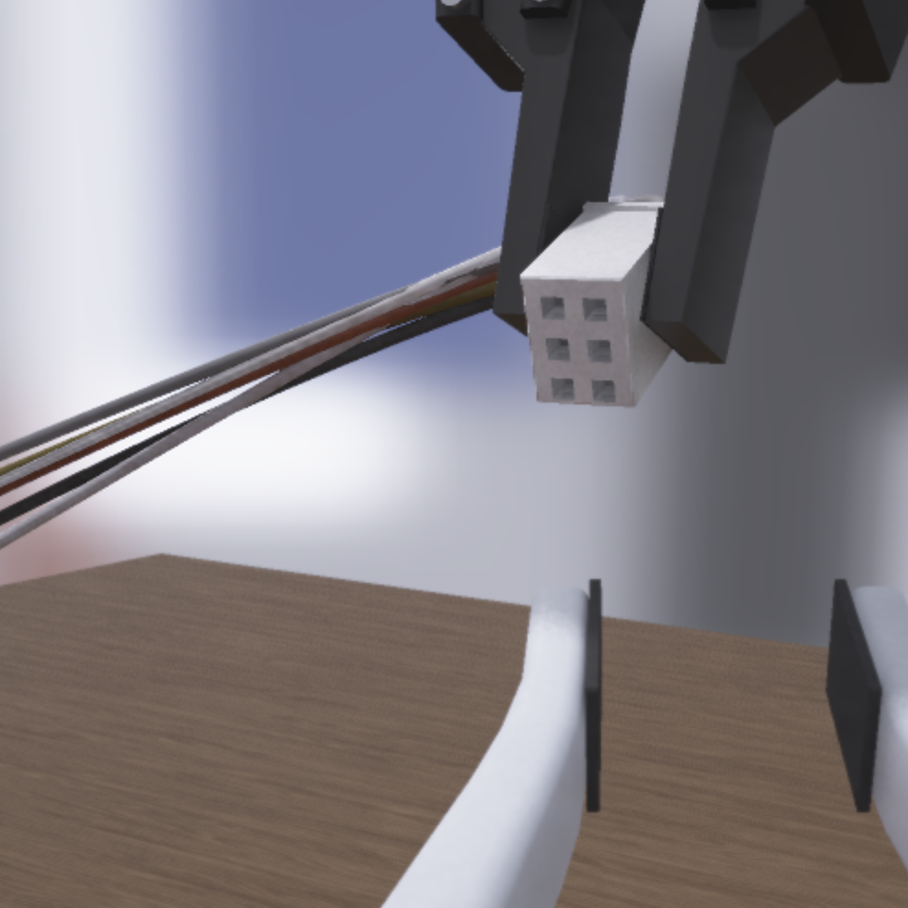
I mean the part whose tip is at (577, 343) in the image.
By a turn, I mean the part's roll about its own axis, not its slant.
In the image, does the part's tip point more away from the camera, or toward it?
Toward

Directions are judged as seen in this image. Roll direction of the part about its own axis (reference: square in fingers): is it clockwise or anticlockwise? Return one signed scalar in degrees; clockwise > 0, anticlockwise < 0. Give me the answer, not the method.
1

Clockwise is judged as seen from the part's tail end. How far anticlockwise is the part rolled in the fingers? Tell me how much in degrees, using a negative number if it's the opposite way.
1
